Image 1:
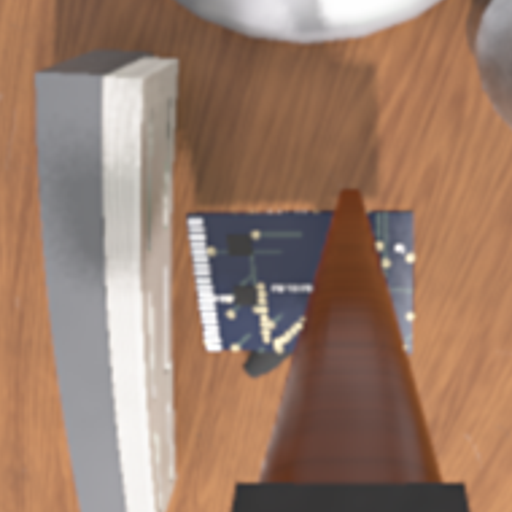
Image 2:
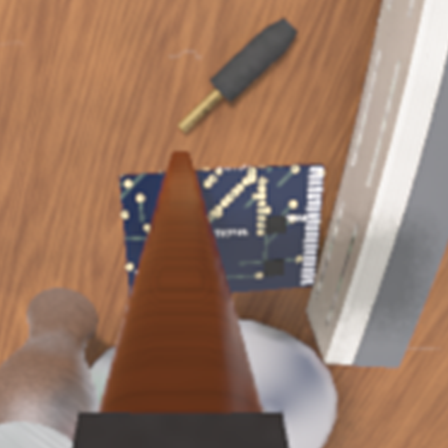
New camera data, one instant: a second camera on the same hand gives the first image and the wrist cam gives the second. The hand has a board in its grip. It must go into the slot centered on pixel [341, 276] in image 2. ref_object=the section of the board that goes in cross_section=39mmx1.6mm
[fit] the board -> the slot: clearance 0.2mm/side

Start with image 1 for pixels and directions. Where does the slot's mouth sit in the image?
(149, 183)
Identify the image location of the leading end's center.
(197, 284)
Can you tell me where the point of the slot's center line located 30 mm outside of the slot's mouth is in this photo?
(261, 195)
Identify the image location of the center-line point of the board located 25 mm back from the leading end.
(291, 284)
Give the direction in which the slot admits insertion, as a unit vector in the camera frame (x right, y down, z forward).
[-0.99, -0.13, -0.04]
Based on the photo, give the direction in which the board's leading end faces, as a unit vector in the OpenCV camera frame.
[-1.00, -0.01, 0.09]
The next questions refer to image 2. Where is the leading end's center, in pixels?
(318, 227)
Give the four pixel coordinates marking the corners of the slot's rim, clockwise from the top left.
(356, 221), (358, 224), (327, 327), (325, 323)
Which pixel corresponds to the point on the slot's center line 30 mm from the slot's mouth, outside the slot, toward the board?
(253, 268)
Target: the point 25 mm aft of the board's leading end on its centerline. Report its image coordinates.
(232, 233)
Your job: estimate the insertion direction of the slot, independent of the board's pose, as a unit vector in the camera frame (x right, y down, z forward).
[0.99, 0.10, 0.09]
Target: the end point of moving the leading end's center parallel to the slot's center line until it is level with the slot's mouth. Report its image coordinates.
(370, 233)
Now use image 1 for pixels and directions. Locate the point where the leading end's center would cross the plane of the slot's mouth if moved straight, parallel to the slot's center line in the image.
(137, 276)
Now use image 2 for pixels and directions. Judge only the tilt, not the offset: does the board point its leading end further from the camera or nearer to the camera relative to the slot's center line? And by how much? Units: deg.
1 deg nearer
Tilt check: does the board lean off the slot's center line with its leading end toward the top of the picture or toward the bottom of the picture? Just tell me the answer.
Up
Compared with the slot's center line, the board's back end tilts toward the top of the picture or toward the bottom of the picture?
Down
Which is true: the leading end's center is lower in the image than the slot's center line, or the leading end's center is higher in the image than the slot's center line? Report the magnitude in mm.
14.2 mm higher
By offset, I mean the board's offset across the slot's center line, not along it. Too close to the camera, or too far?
Too close.
